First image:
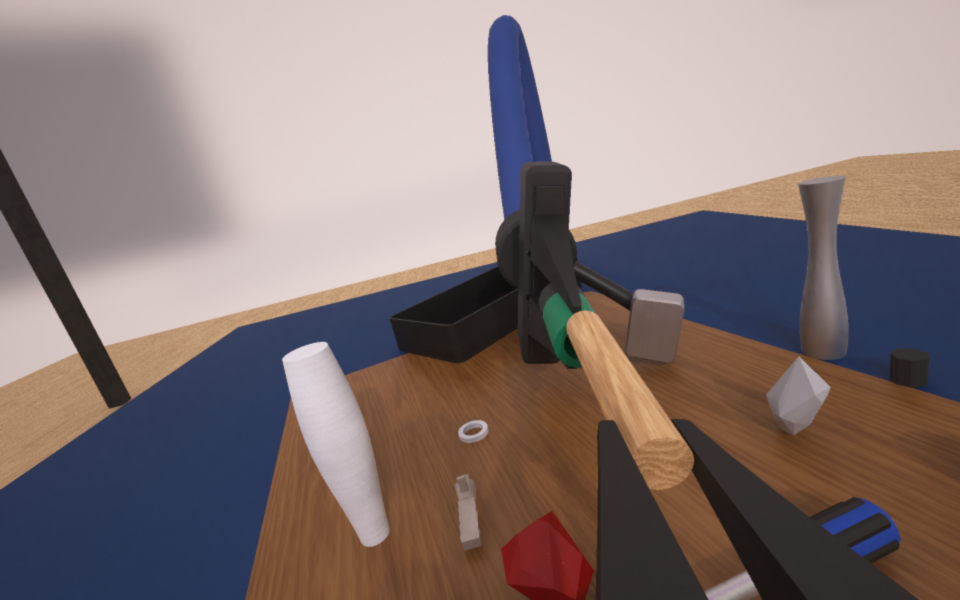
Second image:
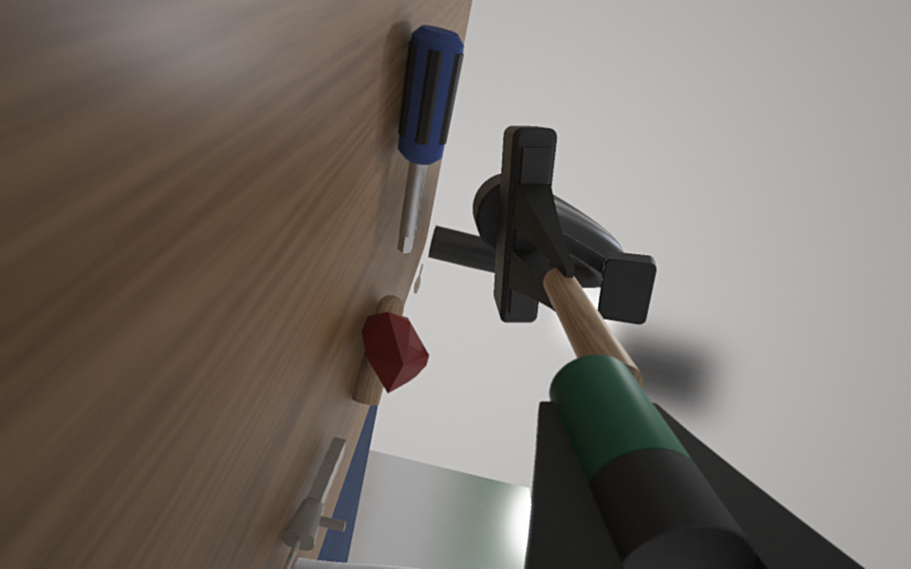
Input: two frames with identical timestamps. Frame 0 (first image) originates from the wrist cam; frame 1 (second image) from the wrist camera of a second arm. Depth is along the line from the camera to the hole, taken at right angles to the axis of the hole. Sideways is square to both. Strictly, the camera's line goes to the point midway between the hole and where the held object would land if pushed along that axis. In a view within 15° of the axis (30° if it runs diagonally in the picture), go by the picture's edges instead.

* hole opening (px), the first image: (581, 343)
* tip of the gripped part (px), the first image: (584, 327)
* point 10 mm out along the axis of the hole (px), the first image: (586, 353)
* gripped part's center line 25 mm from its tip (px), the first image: (596, 349)
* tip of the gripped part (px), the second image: (617, 385)
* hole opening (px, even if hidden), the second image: (590, 389)
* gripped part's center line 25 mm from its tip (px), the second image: (595, 347)
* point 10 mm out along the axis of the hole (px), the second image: (581, 371)
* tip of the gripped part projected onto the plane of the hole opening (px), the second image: (620, 389)
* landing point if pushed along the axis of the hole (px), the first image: (583, 325)
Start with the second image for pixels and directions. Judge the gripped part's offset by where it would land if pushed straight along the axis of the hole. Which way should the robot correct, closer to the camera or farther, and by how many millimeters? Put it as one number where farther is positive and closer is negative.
-5.4 mm
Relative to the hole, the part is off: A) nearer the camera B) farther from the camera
B
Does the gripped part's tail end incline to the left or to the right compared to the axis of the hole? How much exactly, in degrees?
right, 2°
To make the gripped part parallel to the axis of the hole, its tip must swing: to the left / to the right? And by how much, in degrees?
right, 2°
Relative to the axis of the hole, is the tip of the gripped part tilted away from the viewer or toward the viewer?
toward
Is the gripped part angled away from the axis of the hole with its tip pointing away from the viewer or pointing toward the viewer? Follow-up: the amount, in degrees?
toward, 2°
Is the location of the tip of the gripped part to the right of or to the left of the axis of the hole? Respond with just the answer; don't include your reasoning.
right
